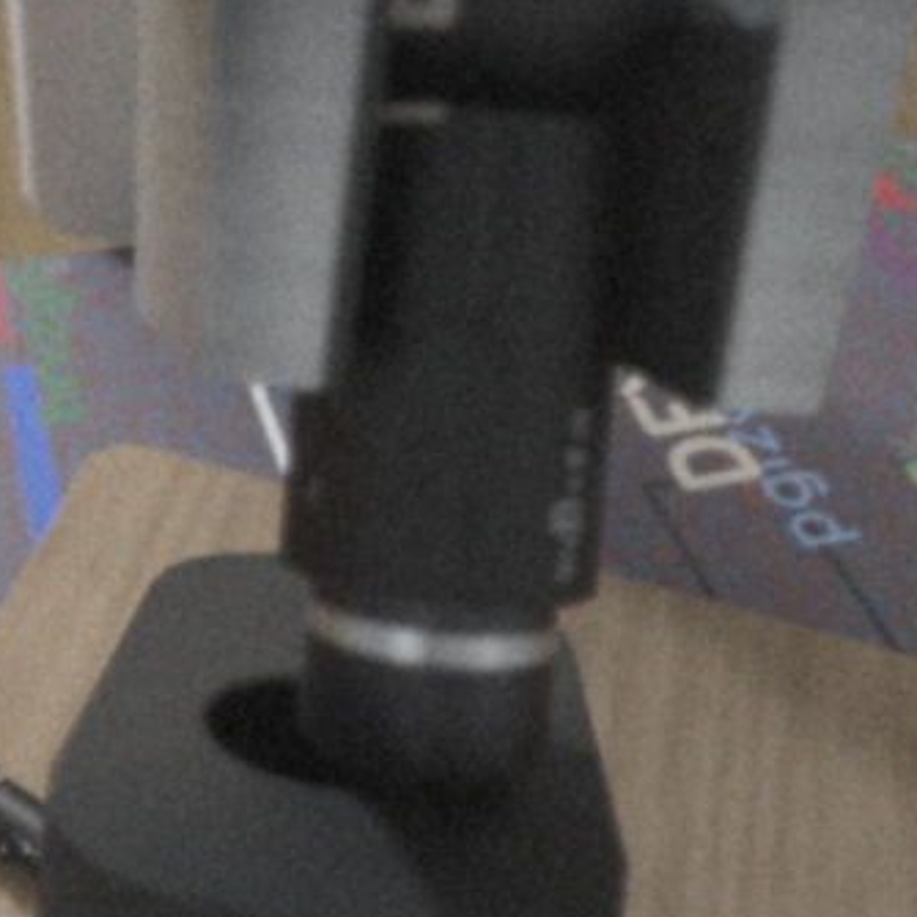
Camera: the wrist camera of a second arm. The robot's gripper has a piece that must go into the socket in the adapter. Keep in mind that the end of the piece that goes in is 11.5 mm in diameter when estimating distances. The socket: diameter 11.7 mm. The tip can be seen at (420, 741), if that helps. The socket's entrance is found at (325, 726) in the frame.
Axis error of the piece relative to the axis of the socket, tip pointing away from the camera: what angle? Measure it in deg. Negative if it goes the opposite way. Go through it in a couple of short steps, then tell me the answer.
If it were straight, the piece would be seen about 65° from end-on
It's seen about 72° from end-on
Its tail end leans 72 - 65 = 7° away from the camera, so its tip points toward the camera
Answer: -7

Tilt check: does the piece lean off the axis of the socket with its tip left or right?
right

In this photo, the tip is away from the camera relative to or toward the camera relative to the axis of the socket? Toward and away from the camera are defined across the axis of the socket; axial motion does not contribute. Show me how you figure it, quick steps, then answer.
Tip at (420, 741), socket at (325, 726)
Gap along the axis ≈ 0.9 mm
Pushed straight in, it lands at (417, 759)
Its miss has a component of 16.1 px toward the camera
Scale that way ≈ 9.53 px/mm
Offset = 16.1 / 9.53 = 1.7 mm
Answer: toward
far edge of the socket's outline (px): (335, 678)
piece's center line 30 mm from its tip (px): (474, 95)
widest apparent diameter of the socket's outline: 245 px
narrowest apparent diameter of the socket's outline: 108 px
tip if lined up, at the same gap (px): (328, 709)
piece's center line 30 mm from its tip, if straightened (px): (508, 94)
